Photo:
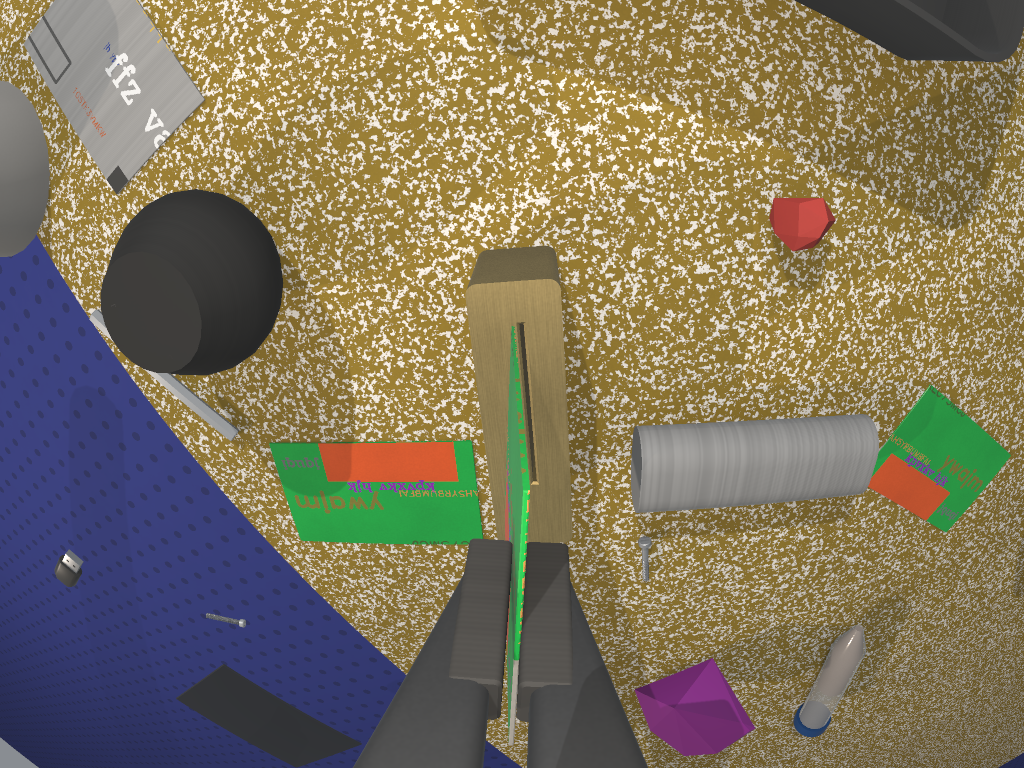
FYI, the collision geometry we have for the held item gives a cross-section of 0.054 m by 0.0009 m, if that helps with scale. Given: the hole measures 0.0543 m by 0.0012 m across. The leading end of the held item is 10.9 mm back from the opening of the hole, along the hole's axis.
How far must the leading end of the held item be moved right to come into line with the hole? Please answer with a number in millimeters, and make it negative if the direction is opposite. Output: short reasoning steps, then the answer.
Leading end at (509, 420), hole at (528, 409)
Gap along the axis ≈ 10.9 mm
Pushed straight in, it lands at (510, 401)
Its miss has a component of 18.2 px left
Scale that way ≈ 3.39 px/mm
Offset = 18.2 / 3.39 = 5.4 mm
So: +5.4
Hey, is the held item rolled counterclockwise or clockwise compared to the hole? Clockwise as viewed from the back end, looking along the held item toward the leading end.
clockwise
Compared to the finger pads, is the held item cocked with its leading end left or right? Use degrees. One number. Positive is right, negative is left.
-4
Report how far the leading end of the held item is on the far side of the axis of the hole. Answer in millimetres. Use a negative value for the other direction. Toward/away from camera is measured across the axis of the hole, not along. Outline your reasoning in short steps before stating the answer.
Leading end at (509, 420), hole at (528, 409)
Gap along the axis ≈ 10.9 mm
Pushed straight in, it lands at (510, 401)
Its miss has a component of 7.5 px toward the camera
Scale that way ≈ 2.94 px/mm
Offset = 7.5 / 2.94 = 2.6 mm
So: -2.6
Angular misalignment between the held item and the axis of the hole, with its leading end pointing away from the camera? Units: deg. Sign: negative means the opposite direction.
+8
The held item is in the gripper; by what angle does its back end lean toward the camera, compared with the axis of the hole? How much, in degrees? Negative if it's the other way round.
+8
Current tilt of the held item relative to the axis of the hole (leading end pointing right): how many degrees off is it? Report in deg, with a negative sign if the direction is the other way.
-3
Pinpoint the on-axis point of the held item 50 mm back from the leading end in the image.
(512, 517)
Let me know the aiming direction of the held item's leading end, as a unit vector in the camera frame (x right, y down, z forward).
[-0.02, -0.33, 0.94]
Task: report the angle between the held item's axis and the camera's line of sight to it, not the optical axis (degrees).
23 degrees
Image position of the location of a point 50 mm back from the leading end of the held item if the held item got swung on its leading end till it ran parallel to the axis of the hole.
(499, 544)
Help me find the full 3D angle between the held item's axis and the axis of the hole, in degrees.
9 degrees
